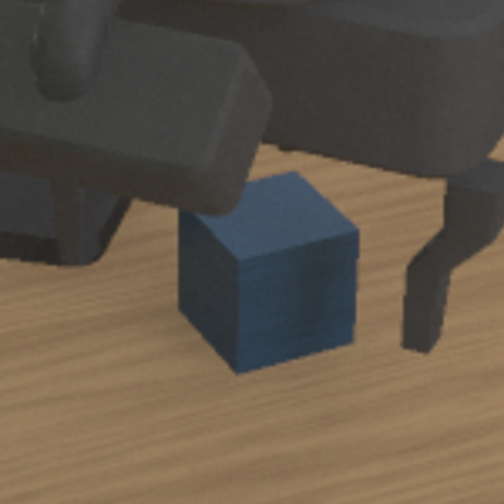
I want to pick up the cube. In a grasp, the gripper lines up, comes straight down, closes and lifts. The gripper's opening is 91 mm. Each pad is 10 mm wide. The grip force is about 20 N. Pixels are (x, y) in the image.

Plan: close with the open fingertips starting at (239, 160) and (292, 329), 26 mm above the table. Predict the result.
It's held firmly, and lifts cleanly.
